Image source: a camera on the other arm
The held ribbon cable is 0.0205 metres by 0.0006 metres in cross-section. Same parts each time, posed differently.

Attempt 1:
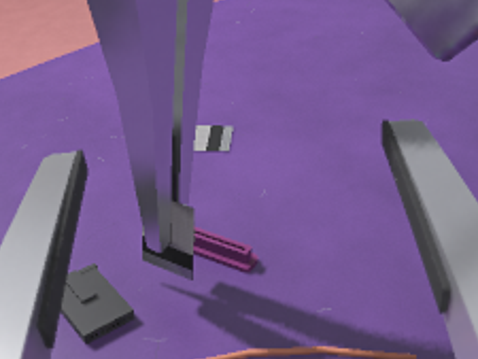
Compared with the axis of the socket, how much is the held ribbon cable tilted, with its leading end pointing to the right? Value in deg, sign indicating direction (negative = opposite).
-6
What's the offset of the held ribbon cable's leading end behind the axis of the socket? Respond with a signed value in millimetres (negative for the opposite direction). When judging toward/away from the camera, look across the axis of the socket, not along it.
-13.9
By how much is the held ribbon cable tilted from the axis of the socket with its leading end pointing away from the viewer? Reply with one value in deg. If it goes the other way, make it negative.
-9
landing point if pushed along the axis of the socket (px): (167, 271)
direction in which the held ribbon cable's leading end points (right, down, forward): [-0.05, 0.89, 0.45]

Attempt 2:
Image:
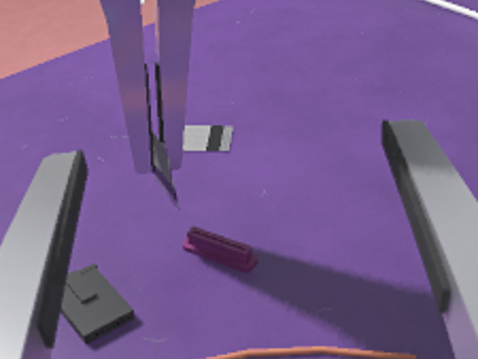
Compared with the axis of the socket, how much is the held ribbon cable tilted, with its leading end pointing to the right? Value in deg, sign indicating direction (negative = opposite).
5
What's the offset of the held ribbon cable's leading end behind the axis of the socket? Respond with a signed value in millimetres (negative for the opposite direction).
16.4
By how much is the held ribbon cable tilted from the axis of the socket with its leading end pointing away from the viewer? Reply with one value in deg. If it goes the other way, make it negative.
2
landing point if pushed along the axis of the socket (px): (169, 215)
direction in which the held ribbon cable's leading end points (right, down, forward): [0.11, 0.78, 0.61]

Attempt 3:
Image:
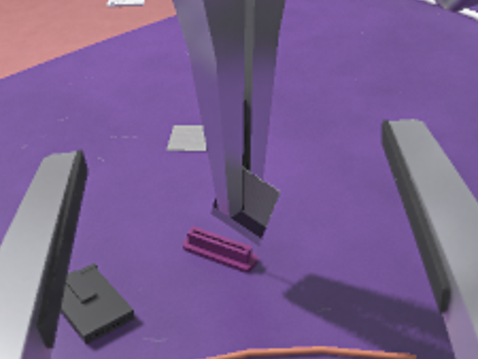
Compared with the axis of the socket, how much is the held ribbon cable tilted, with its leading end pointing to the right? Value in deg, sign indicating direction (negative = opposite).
-14
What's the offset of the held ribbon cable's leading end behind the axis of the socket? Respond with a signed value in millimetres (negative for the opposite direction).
-3.7
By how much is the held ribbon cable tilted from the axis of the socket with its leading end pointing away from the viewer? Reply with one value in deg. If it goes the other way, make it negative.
10
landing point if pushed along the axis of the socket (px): (235, 245)
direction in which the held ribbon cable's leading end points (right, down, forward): [-0.22, 0.68, 0.70]

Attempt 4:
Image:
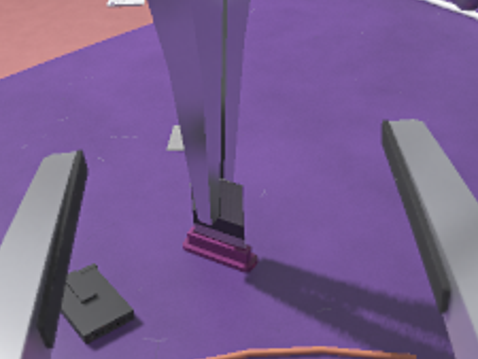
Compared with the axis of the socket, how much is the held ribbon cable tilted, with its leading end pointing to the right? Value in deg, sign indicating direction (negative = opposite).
0
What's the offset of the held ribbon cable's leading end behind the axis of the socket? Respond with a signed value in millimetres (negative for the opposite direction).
0.0
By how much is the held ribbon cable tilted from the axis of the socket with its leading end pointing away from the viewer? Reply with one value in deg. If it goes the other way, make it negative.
0
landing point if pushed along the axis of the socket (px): (219, 239)
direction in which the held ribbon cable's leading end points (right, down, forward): [0.04, 0.81, 0.59]

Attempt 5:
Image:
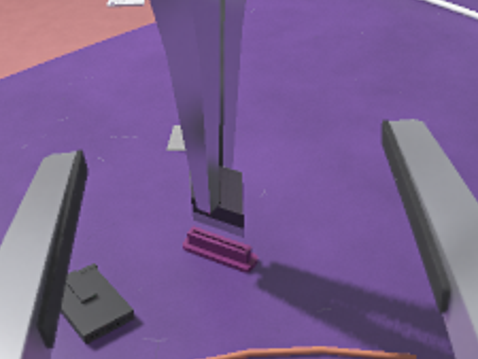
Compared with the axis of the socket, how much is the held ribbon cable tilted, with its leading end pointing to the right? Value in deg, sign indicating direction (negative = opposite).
0
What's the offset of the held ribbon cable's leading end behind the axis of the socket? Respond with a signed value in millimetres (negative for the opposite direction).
0.0
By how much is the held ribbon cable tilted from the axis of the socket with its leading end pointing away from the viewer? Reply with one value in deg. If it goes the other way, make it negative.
0
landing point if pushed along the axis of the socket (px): (219, 239)
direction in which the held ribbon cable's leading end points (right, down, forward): [0.03, 0.81, 0.59]

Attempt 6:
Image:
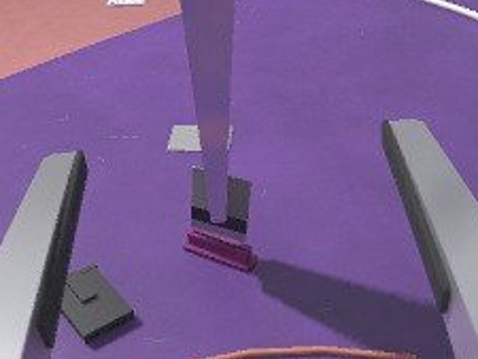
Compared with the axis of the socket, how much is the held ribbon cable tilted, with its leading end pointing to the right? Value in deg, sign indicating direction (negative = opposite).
-5
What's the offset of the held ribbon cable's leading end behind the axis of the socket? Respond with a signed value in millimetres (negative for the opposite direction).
0.1
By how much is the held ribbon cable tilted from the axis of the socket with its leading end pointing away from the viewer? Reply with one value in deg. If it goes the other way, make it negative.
4
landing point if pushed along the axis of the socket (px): (218, 239)
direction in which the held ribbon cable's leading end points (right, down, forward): [-0.06, 0.77, 0.63]

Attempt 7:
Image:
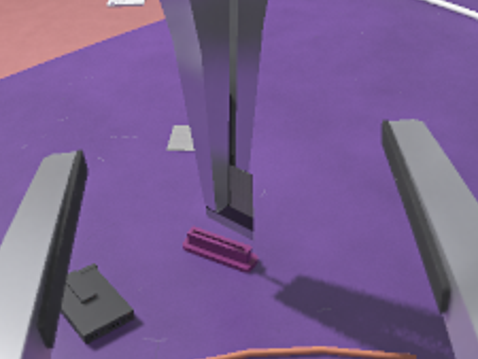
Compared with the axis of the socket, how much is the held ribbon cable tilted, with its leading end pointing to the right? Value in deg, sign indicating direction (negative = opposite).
0
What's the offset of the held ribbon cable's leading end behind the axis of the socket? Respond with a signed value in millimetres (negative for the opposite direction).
-4.9
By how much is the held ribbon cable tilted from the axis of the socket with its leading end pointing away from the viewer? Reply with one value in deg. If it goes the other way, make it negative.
1
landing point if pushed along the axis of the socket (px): (231, 248)
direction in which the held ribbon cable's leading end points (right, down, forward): [0.04, 0.80, 0.60]

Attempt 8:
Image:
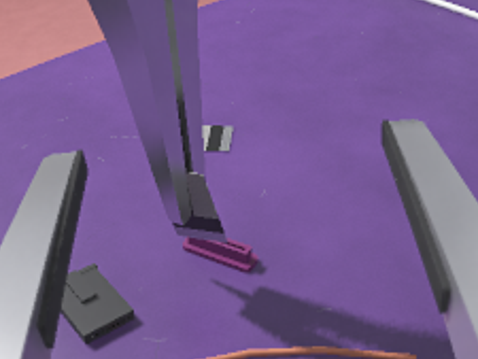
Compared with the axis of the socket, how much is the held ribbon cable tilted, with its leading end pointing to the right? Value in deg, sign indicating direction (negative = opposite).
14
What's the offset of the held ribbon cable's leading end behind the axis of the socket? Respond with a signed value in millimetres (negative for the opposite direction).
-10.2
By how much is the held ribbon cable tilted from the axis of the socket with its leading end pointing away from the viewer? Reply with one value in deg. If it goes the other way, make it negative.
-4
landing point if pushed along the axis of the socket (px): (203, 260)
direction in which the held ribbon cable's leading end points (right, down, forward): [0.27, 0.81, 0.52]
